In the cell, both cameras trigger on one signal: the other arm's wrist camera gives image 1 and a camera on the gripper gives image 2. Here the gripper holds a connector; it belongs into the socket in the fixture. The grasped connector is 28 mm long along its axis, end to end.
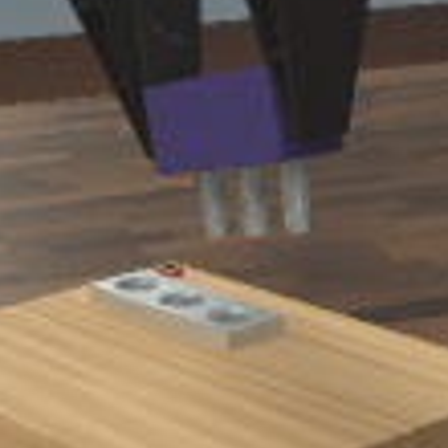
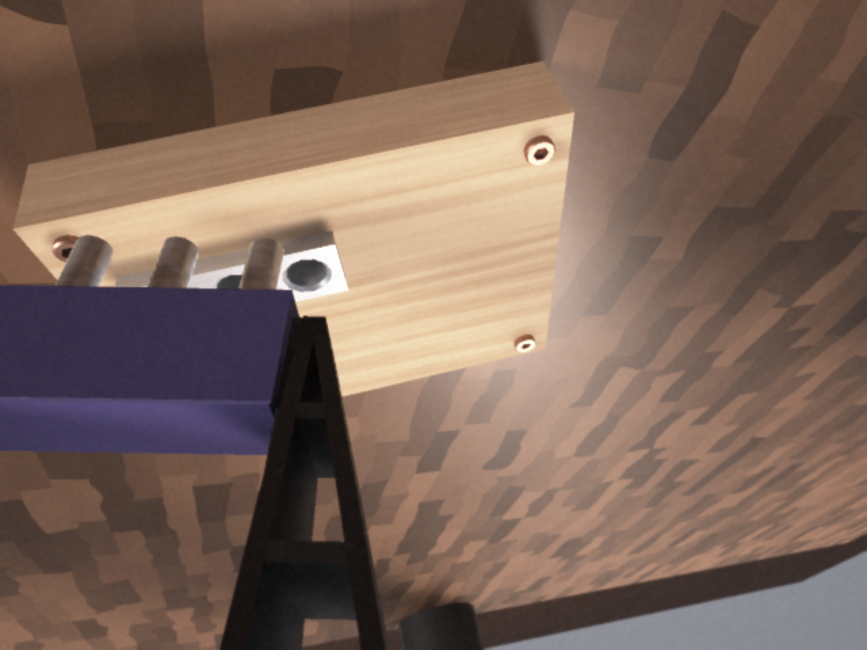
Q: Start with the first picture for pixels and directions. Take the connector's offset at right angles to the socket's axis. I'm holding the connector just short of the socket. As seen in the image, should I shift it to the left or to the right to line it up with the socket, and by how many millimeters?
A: To the left, 12.8 mm

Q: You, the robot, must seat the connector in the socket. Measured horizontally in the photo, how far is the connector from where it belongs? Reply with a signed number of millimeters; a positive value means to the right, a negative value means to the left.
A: +12.8 mm

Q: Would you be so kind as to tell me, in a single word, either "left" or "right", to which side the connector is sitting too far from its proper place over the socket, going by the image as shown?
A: right

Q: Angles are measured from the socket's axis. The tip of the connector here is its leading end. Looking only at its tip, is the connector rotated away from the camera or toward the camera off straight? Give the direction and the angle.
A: Toward the camera, 11°

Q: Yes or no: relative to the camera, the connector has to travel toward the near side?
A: Yes

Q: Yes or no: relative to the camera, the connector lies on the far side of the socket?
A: Yes

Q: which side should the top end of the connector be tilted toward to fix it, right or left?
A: right
